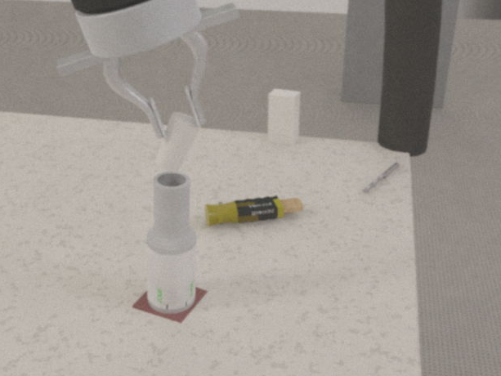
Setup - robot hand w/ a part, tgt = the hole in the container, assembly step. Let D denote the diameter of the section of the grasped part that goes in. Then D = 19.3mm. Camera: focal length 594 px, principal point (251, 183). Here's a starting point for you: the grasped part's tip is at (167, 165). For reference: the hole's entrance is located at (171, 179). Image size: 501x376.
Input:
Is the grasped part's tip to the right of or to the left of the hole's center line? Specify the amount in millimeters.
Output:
left, 3.2 mm

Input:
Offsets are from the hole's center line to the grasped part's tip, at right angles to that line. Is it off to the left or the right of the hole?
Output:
left

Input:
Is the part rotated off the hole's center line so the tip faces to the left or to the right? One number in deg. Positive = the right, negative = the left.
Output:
-21

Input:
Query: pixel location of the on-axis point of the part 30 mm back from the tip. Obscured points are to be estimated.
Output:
(183, 127)

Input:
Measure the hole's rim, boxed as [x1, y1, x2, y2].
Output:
[157, 173, 186, 186]

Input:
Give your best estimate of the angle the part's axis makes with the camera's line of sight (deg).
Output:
66°

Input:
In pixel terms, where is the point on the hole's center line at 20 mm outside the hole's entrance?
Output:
(171, 153)

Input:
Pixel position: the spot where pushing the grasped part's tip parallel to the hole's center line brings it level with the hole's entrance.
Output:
(167, 177)

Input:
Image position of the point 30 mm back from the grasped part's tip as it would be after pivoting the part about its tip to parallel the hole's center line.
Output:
(167, 124)
